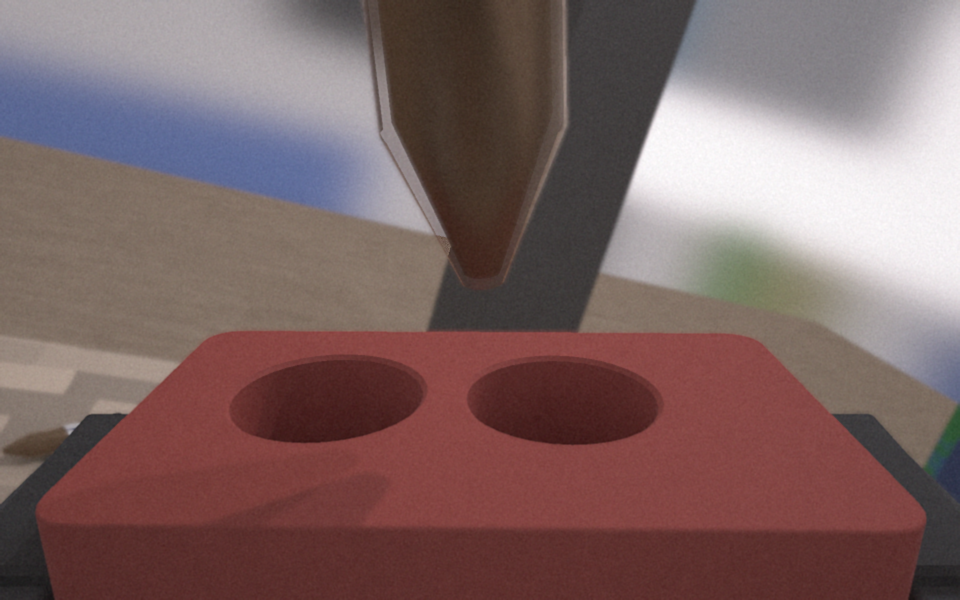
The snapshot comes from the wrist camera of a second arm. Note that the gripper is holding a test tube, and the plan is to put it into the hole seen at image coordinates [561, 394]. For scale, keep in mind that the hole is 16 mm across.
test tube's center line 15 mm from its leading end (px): [468, 71]
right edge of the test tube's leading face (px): [504, 280]
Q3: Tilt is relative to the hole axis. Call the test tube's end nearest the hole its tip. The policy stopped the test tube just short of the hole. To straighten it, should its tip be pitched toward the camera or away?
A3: Its tip should be pitched toward the camera.
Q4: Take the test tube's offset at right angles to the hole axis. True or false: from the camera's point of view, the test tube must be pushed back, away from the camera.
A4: True
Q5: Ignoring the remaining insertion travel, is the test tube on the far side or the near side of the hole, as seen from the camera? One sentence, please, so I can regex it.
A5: It is on the near side.
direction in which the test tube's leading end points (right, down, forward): [0.06, 0.90, 0.43]
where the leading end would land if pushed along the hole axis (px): [482, 415]
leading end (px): [482, 281]
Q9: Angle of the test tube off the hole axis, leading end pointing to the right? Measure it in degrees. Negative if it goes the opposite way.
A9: 3
